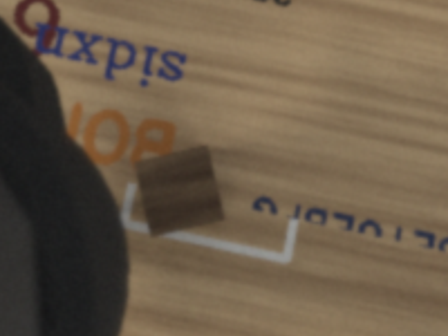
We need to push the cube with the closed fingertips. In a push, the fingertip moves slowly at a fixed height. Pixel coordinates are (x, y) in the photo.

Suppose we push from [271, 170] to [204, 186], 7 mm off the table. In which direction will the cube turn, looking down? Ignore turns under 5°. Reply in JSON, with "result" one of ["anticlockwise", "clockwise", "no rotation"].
{"result": "no rotation"}

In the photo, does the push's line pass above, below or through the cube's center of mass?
Through it

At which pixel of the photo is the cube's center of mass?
[179, 191]
